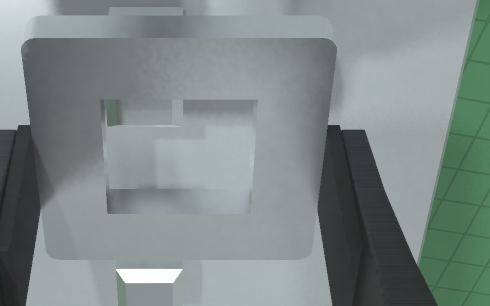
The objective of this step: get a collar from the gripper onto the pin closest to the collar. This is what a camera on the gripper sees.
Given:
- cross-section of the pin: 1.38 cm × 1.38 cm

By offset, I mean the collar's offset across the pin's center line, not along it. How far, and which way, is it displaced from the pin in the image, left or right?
6 mm right

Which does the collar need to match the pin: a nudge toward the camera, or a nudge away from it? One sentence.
It needs a nudge toward the camera.
